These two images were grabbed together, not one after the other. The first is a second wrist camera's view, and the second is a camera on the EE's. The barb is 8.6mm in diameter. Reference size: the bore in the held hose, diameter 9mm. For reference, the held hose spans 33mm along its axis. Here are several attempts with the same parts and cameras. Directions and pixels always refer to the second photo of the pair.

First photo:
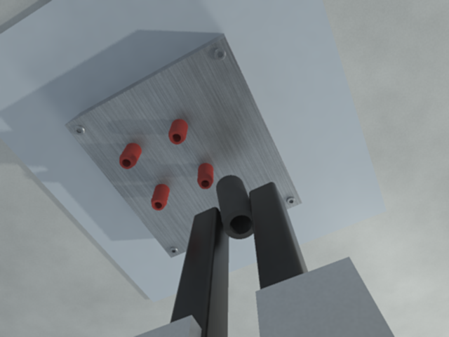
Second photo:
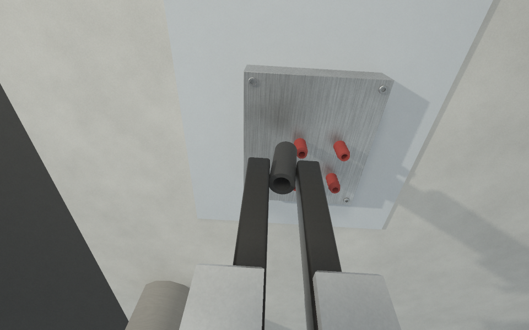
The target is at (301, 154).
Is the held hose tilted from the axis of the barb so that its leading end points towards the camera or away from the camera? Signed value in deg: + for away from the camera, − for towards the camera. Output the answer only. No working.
-1

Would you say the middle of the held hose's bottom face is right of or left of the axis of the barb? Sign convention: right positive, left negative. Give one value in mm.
-10

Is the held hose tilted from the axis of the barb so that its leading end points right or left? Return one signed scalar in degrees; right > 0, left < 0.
6

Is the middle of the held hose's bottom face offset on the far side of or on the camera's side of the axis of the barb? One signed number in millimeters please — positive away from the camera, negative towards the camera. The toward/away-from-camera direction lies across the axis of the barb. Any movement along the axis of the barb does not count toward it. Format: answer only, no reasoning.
-8

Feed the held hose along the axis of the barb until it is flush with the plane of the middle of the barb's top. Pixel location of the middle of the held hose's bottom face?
(285, 146)

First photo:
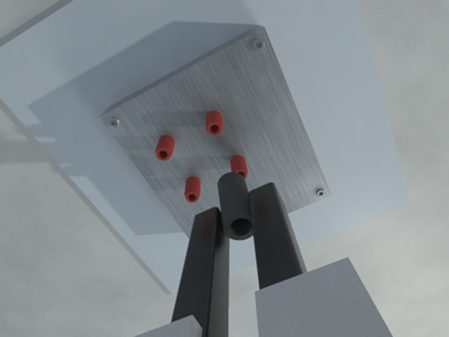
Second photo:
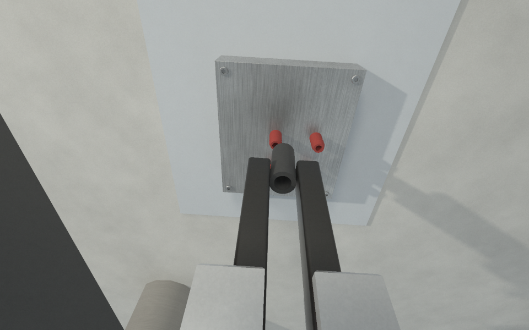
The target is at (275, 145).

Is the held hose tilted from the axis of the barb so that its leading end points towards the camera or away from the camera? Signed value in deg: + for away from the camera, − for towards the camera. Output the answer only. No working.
2

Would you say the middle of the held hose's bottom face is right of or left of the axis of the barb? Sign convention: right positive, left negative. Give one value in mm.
5

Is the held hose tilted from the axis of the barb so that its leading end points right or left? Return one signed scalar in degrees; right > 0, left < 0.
2

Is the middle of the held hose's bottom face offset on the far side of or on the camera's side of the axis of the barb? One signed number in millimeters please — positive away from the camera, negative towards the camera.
2

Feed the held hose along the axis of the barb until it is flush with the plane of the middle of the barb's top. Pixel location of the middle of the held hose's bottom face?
(283, 147)
